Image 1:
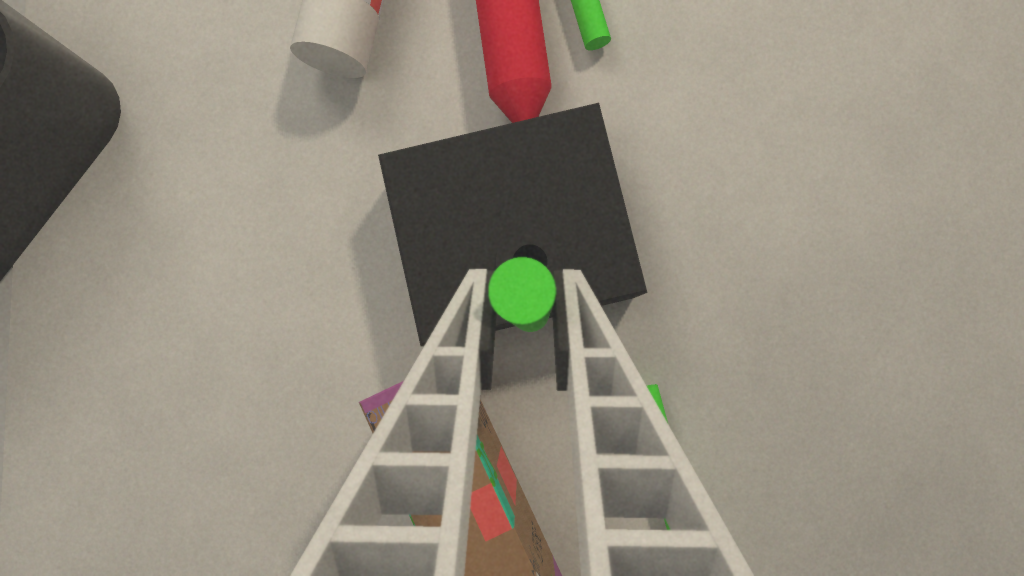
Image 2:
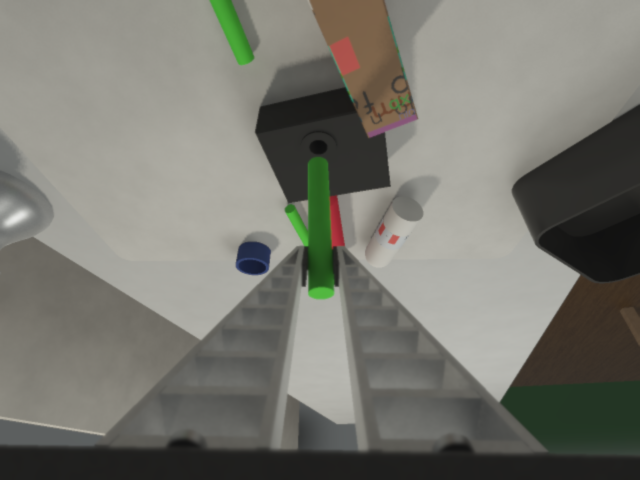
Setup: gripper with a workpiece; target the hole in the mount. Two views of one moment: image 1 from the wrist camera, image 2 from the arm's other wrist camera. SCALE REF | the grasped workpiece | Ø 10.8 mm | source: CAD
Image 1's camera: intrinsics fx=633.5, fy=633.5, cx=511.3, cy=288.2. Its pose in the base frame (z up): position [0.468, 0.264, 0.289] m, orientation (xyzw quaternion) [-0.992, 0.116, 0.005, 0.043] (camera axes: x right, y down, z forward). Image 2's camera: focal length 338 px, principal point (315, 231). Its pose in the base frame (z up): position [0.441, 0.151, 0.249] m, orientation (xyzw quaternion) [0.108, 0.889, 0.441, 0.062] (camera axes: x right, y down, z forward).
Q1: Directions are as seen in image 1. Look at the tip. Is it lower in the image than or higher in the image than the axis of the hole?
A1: lower

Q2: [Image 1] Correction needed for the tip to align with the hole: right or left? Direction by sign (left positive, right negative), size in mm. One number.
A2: 0

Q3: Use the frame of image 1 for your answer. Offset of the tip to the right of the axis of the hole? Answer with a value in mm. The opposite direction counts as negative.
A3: 0

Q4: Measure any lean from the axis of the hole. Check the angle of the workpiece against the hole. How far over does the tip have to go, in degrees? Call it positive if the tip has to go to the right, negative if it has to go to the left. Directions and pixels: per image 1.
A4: -2°

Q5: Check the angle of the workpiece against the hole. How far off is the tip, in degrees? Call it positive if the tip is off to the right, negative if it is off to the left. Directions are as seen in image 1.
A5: +2°
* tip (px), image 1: (530, 312)
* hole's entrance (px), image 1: (529, 261)
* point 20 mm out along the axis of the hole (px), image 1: (530, 253)
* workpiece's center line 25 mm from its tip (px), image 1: (528, 308)
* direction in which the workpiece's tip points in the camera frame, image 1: [0.05, 0.08, 1.00]
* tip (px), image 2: (318, 164)
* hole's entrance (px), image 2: (318, 147)
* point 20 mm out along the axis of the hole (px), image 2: (318, 168)
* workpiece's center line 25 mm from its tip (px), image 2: (318, 198)
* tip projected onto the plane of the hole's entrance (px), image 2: (318, 121)
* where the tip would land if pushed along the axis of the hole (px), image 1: (529, 318)

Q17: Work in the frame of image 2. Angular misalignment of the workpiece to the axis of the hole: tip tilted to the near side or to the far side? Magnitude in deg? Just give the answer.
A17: 0 degrees
